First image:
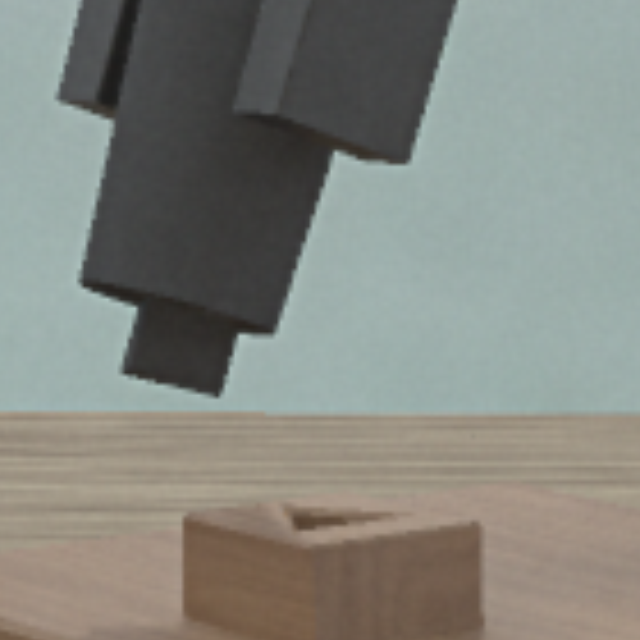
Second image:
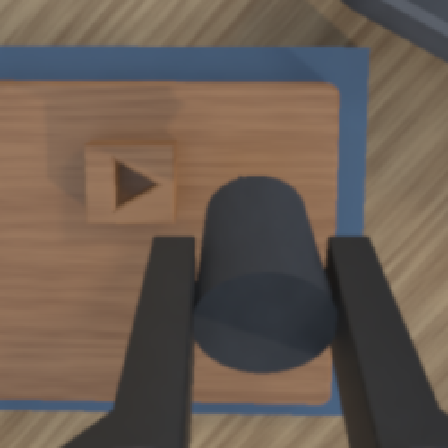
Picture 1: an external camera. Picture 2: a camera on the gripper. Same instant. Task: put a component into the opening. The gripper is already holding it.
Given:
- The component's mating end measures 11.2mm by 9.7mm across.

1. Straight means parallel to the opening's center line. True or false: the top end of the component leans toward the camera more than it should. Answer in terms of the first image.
False

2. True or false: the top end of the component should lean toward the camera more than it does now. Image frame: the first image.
True

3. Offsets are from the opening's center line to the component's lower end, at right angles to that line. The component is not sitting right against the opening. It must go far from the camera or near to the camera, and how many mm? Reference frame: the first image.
Near to the camera, by 23.9 mm.
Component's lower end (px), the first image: [156, 380]
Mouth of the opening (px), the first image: [330, 517]
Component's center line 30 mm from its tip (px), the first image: [238, 82]
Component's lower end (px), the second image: [254, 195]
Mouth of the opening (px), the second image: [129, 185]
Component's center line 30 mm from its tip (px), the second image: [261, 288]
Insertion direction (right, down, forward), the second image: [0.02, -0.14, 0.99]
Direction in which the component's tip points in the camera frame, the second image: [0.00, -0.48, 0.88]
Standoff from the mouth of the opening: 9.2 mm
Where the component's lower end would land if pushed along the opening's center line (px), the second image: [253, 187]
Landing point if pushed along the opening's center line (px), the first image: [158, 475]

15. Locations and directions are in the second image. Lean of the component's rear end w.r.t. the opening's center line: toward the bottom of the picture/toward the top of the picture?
Down

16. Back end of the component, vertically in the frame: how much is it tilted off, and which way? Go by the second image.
21°, down
